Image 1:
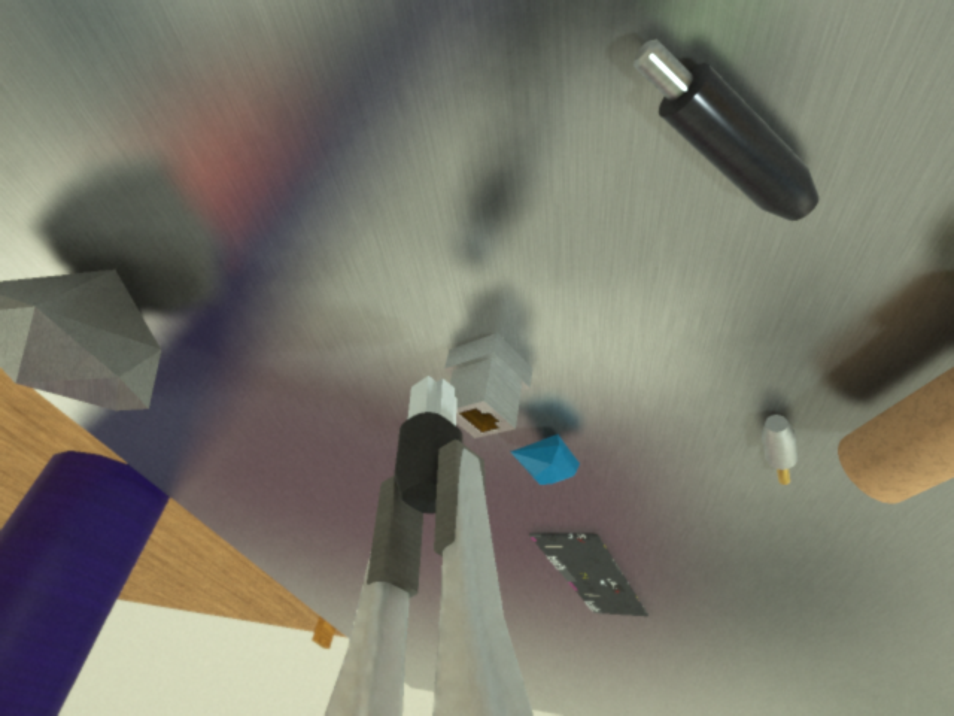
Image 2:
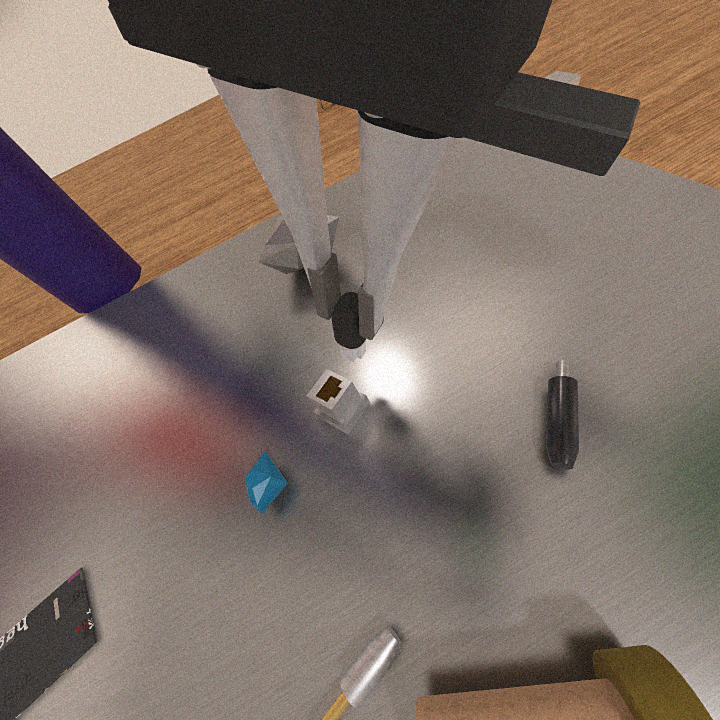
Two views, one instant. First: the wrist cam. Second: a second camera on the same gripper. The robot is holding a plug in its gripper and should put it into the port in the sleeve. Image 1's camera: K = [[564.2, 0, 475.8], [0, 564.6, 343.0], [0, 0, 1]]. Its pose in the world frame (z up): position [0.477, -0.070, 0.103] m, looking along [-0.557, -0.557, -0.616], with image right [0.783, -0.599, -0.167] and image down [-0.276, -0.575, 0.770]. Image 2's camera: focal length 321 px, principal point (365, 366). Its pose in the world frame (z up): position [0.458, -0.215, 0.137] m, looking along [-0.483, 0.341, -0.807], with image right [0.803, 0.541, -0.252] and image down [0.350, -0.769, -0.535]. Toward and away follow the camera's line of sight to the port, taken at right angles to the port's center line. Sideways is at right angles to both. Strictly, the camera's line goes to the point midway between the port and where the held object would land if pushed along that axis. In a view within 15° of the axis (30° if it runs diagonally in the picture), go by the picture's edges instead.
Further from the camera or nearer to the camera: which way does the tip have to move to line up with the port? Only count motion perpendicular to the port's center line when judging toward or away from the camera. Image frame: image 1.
Further
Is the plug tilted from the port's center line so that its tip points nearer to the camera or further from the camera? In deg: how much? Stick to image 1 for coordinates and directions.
Further, 13 deg
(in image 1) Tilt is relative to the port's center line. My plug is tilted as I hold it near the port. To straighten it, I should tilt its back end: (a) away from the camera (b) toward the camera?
a
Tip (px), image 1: (434, 392)
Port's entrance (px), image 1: (479, 420)
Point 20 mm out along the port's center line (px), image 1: (467, 480)
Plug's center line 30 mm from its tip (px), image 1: (428, 479)
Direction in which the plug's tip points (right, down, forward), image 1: [-0.01, -0.64, 0.77]
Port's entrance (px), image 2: (328, 388)
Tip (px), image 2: (353, 350)
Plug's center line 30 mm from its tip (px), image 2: (351, 312)
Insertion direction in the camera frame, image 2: [0.25, 0.53, 0.81]
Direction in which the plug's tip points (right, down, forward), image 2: [0.00, 0.47, 0.88]
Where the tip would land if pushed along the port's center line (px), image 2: (355, 354)
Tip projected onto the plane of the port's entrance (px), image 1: (436, 382)
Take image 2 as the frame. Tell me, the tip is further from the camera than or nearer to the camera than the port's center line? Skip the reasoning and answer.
Further
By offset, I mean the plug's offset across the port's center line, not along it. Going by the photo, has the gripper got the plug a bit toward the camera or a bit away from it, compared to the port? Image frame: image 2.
A bit away from the camera, 9.4 mm.
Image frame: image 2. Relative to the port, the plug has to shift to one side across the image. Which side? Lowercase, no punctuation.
left
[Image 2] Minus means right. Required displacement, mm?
19.3 mm
